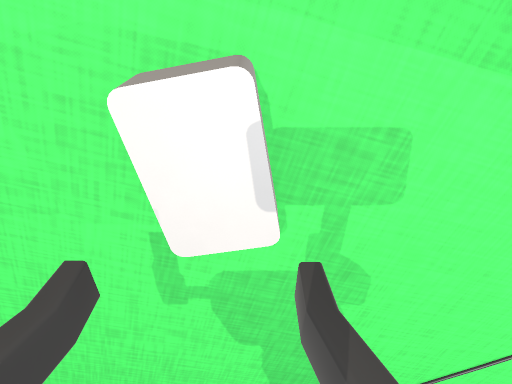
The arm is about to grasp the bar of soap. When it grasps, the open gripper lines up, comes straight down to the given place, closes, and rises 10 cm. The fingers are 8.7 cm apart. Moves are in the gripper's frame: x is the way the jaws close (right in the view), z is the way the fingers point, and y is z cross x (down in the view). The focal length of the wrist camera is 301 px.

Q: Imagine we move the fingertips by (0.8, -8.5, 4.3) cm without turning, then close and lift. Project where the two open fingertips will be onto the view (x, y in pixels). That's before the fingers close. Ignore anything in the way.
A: (104, 48) and (323, 51)

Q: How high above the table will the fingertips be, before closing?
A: 1.3 cm

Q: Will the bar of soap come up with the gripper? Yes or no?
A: No

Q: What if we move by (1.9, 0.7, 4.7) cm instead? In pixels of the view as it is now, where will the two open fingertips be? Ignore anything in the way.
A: (167, 223) and (318, 225)

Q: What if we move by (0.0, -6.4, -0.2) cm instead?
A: (33, 142) and (315, 146)

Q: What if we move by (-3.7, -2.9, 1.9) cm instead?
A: (7, 197) and (211, 199)

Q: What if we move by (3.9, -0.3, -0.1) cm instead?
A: (184, 276) and (388, 277)

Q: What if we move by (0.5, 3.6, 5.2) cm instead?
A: (153, 254) and (289, 255)

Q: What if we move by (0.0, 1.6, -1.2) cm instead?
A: (92, 327) and (296, 327)

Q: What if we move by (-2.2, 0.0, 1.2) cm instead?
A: (56, 259) and (245, 261)
